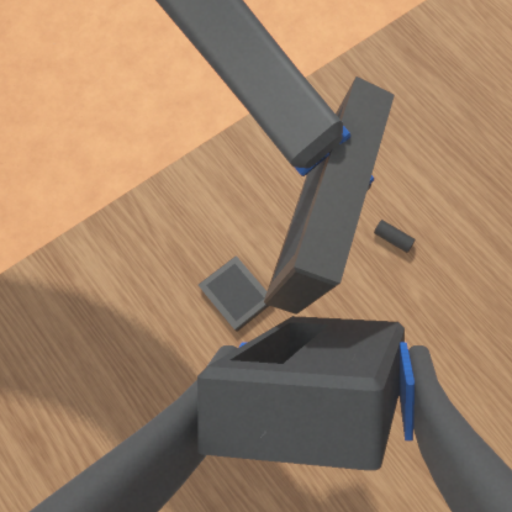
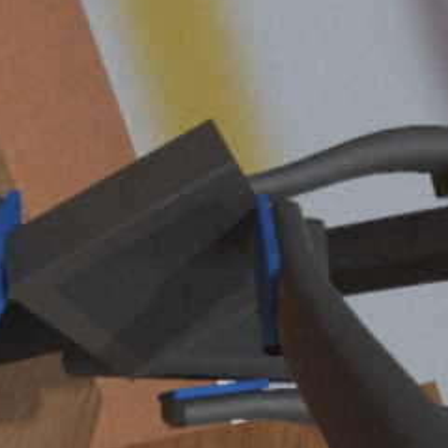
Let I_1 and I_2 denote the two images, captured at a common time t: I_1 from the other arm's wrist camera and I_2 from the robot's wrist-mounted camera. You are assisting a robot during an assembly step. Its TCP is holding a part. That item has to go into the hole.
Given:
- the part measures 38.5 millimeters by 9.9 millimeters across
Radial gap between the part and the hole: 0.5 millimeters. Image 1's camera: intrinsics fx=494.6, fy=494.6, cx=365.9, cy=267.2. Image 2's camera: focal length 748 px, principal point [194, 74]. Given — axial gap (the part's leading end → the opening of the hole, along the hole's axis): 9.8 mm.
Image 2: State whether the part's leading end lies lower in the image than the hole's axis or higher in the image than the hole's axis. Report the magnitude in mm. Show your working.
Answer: Leading end at [209, 311], hole at [213, 326]
Gap along the axis ≈ 9.8 mm
Pushed straight in, it lands at [202, 319]
Its miss has a component of 6.5 px up in the image
Scale that way ≈ 4.95 px/mm
Offset = 6.5 / 4.95 = 1.3 mm
Final answer: Higher, 1.3 mm
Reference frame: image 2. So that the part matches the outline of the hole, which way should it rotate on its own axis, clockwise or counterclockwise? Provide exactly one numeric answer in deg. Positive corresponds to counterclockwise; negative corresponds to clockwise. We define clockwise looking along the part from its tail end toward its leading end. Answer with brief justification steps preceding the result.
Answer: Across its leading end, its midline runs from [128, 358] to [290, 265]
Matched to the hole, that would run from [123, 318] to [301, 304]
So it's rolled about 26° counterclockwise
Final answer: -26
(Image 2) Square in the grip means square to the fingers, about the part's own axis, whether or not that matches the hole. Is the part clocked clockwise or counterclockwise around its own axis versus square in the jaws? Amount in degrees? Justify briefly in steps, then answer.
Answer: Across its leading end, its midline runs from [128, 358] to [290, 265]
Square in the fingers, that would run from [123, 319] to [301, 303]
So it's rolled about 25° counterclockwise
Final answer: Counterclockwise, 25°
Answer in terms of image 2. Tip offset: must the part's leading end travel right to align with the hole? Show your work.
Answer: Leading end at [209, 311], hole at [213, 326]
Gap along the axis ≈ 9.8 mm
Pushed straight in, it lands at [202, 319]
Its miss has a component of 10.6 px left
Scale that way ≈ 4.71 px/mm
Offset = 10.6 / 4.71 = 2.3 mm
Final answer: Yes
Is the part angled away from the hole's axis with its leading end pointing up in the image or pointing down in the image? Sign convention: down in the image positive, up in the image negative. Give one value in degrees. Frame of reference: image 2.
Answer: 10
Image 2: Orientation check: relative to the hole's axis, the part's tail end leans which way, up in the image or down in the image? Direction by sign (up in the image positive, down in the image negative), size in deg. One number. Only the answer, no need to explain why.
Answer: 10
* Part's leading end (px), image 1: [295, 296]
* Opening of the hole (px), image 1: [287, 339]
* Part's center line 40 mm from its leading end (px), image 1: [341, 153]
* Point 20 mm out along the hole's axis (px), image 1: [288, 252]
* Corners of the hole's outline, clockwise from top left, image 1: [228, 360], [289, 322], [328, 324], [283, 364]
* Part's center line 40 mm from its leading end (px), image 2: [134, 226]
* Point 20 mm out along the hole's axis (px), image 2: [229, 310]
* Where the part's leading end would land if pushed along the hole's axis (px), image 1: [295, 337]
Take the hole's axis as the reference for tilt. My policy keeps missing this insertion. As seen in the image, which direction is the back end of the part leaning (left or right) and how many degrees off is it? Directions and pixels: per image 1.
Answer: Right, 16 degrees
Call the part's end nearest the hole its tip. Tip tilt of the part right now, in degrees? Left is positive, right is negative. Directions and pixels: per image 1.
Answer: +16°
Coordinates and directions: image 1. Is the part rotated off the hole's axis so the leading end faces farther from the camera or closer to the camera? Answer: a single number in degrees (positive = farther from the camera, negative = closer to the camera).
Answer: -23
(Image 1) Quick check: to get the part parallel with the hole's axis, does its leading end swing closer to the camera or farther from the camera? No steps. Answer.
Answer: Farther
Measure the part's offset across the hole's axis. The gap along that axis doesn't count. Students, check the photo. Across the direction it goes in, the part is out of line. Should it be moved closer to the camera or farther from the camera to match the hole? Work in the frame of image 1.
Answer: Closer
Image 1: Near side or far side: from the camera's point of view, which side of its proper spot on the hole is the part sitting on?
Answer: Far side
